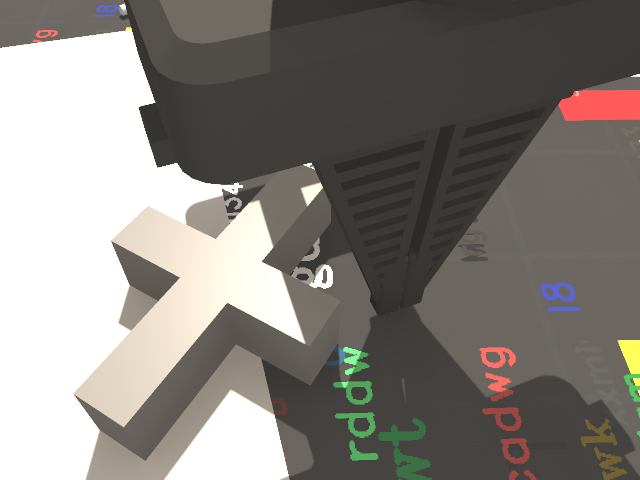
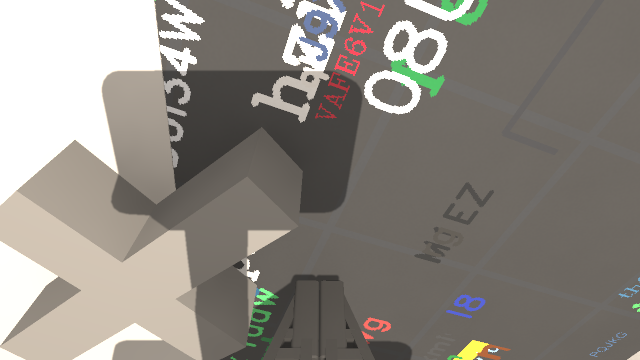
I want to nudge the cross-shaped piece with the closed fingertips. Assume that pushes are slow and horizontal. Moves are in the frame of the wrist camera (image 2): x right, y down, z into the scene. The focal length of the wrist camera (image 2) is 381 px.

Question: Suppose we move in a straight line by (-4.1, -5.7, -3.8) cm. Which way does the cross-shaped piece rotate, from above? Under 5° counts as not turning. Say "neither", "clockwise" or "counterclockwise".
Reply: counterclockwise

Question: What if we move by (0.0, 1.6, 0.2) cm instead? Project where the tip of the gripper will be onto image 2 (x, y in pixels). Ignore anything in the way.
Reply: (319, 331)

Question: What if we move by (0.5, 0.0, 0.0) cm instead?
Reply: (333, 287)

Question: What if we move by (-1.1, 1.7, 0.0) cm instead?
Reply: (286, 337)
